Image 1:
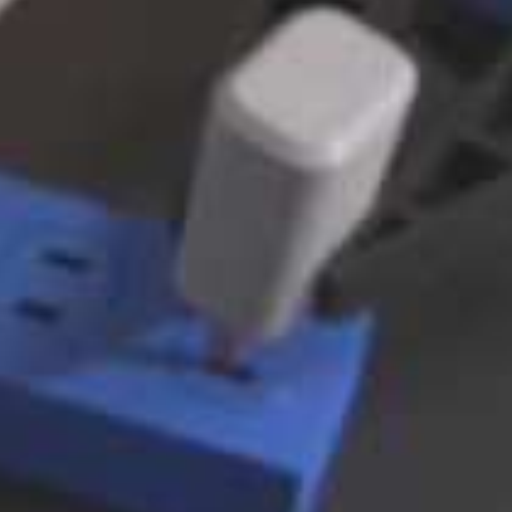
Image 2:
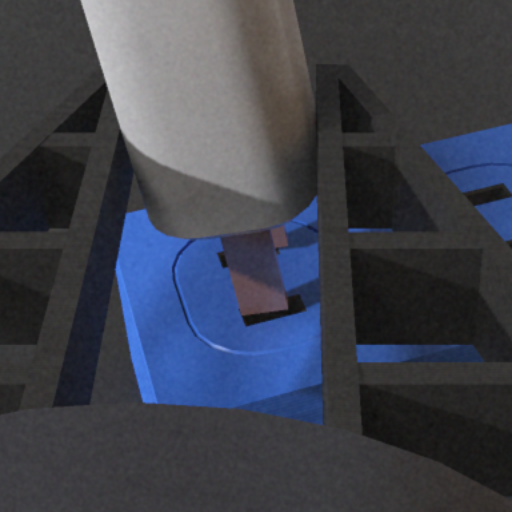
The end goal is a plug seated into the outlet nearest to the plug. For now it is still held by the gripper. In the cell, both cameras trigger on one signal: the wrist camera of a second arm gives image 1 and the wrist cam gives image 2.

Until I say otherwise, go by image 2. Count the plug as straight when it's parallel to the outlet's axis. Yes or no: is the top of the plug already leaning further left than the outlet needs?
yes
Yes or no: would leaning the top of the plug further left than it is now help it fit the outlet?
no
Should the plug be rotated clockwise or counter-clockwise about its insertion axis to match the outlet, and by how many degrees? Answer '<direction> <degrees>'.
counter-clockwise 17
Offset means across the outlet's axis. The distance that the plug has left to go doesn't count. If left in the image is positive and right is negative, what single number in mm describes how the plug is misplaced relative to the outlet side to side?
-0.8 mm
